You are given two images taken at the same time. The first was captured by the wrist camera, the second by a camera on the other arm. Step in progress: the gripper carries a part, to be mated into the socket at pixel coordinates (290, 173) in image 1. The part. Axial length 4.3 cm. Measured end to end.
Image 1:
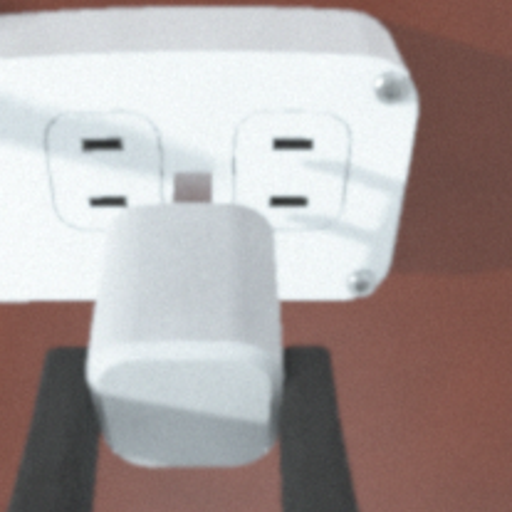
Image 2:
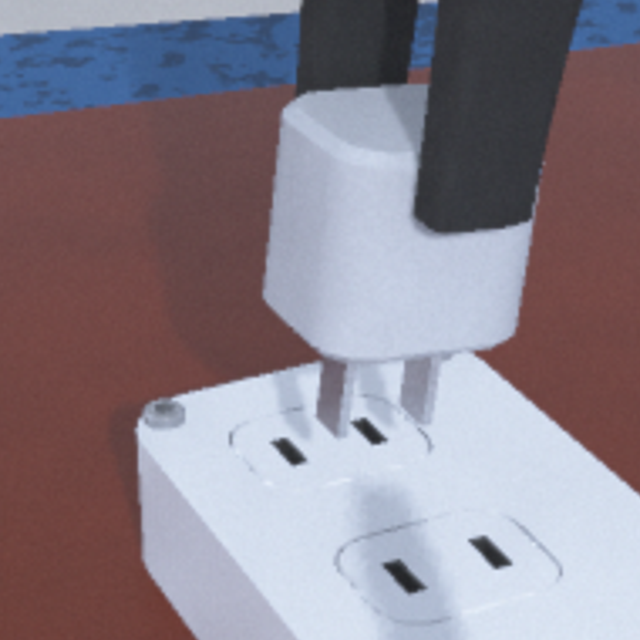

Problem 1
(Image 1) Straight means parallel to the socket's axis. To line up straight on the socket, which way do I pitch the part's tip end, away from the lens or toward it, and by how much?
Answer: Away from the lens, 7.0°

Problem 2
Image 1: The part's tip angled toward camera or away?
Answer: toward

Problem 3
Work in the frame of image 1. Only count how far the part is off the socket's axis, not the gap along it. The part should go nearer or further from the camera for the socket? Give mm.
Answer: Further, 3.1 mm.

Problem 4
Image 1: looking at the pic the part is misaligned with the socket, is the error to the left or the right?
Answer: to the left

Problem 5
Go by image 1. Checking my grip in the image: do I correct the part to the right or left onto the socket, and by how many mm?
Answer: Right, 17.1 mm
